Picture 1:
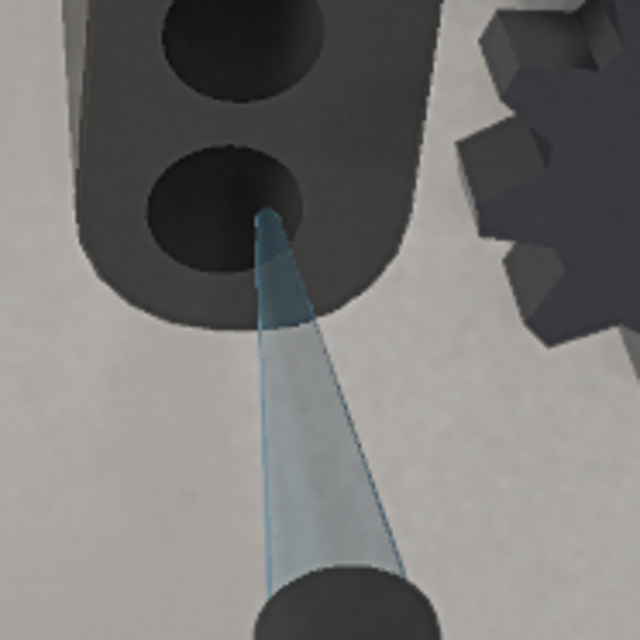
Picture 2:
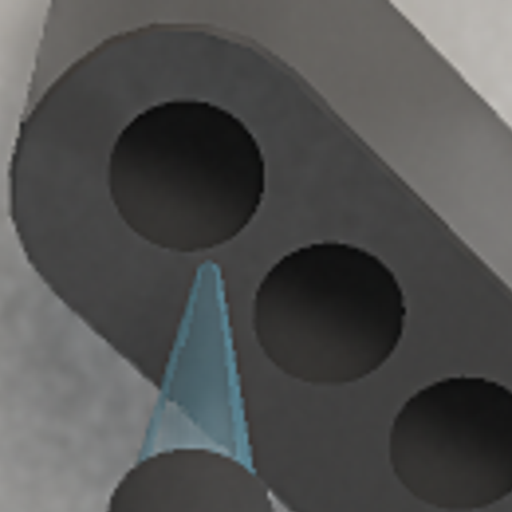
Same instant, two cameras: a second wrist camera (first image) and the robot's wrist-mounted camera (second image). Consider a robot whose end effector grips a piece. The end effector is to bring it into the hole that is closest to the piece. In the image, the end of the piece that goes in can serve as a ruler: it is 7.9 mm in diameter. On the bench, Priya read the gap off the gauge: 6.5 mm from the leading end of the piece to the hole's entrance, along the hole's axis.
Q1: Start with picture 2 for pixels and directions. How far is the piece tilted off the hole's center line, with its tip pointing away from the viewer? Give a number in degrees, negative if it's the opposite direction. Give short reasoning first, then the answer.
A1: If it were straight, the piece would be seen about 23° from end-on
It's seen about 23° from end-on
Its tail end leans 23 - 23 = 0°
So: 0
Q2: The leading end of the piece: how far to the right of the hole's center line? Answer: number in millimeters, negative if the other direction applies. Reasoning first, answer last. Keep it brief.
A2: Tip at (208, 273), hole at (186, 177)
Gap along the axis ≈ 6.5 mm
Pushed straight in, it lands at (211, 236)
Its miss has a component of 30.0 px to the right
Scale that way ≈ 14.34 px/mm
Offset = 30.0 / 14.34 = 2.1 mm
So: 2.1
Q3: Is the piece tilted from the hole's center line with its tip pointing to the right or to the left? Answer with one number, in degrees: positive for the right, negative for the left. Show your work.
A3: Tip at (208, 273)
30 mm back along its center line: (193, 479)
If it were straight, that would be at (193, 479)
The difference has a component of 0.0 px to the right
At about 16.96 px/mm, that's 0.0 / 16.96 = 0.0 mm
Its tail end leans asin(0.0 / 30) = 0° that way
So: 0
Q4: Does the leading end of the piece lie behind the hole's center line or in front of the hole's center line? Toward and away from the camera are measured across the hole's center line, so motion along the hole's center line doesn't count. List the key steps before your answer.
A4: Picture 2: tip at (208, 273), hole at (186, 177)
Picture 1: tip at (267, 218), hole at (224, 210)
Let g be the gap along the axis, d the offset away from picture 2's camera, and s the offset to the right in picture 2
s ≈ 2.1 mm
In picture 2 it looks 6.2 mm out along the axis: 0.36 g + 0.93 d - 0.01 s = 6.2
In picture 1 it looks 0.9 mm out along the axis: 0.6 g - 0.37 d - 0.71 s = 0.9
Solving: g = 6.5 mm, d = 4.2 mm
So: behind
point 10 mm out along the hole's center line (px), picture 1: (239, 303)
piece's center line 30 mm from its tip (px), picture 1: (330, 556)
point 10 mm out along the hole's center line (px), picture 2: (181, 233)
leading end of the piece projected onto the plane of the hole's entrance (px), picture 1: (256, 160)
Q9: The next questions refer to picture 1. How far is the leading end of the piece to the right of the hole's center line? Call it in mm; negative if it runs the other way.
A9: 2.7
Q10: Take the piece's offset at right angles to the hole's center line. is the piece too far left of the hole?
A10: no
